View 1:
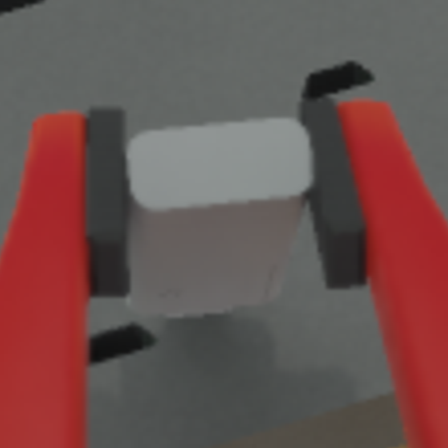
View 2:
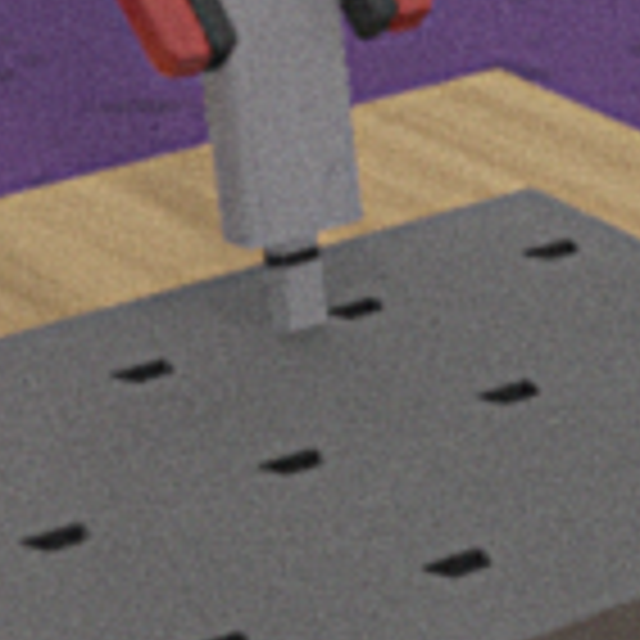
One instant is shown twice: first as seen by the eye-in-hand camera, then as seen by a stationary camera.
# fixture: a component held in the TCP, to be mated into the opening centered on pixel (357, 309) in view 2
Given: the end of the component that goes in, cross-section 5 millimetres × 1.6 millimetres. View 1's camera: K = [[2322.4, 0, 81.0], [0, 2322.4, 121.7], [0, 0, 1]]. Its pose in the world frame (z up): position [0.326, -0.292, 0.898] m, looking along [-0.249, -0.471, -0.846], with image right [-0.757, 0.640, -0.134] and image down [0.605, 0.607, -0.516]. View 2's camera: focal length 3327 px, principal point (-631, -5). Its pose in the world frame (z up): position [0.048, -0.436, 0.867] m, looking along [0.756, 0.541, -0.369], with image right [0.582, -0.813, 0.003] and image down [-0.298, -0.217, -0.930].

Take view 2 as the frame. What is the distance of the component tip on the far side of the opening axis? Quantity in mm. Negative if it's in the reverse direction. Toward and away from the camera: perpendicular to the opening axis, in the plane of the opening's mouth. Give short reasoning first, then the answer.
View 2: tip at (304, 324), opening at (357, 309)
View 1: tip at (197, 305), opening at (116, 342)
Let g be the gap along the axis, d the offset away from view 2's camera, and s the offset to the right in view 2
s ≈ -3.9 mm
In view 2 it looks -1.8 mm out along the axis: 0.9 g + 0.44 d = -1.8
In view 1 it looks 1.0 mm out along the axis: 0.45 g - 0.62 d + 0.64 s = 1.0
Solving: g = 0.6 mm, d = -5.2 mm
So: -5.2
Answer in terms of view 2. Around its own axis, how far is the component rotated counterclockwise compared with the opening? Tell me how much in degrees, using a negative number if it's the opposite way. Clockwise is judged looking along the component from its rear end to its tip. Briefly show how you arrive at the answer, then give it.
Across its tip, its midline runs from (278, 332) to (330, 316)
Matched to the opening, that would run from (281, 333) to (327, 315)
So it's rolled about 10° clockwise
So: -10
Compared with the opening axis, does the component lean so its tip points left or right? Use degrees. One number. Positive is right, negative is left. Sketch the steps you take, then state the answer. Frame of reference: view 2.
Tip at (304, 324)
20 mm back along its center line: (275, 86)
If it were straight, that would be at (331, 96)
The difference has a component of 57.5 px left
At about 13.26 px/mm, that's 57.5 / 13.26 = 4.3 mm
Its rear end leans asin(4.3 / 20) = 12° that way, so its tip points right
So: 12
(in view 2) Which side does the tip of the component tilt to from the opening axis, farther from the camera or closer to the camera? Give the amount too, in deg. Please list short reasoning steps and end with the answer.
If it were straight, the component would be seen about 64° from end-on
It's seen about 71° from end-on
Its rear end leans 71 - 64 = 7° farther from the camera, so its tip points closer to the camera
So: 7° closer
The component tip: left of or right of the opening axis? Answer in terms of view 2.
left
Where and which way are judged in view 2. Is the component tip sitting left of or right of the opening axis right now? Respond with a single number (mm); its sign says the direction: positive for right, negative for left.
-3.9
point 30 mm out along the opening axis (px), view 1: (58, 135)
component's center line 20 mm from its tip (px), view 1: (209, 226)
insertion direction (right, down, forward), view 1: [0.13, 0.52, 0.85]
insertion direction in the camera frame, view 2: [0.00, 0.93, 0.37]
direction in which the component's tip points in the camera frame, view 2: [0.17, 0.96, 0.20]
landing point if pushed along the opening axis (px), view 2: (303, 330)
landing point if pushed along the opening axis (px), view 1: (197, 308)
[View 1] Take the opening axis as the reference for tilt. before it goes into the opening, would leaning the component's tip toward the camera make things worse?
no
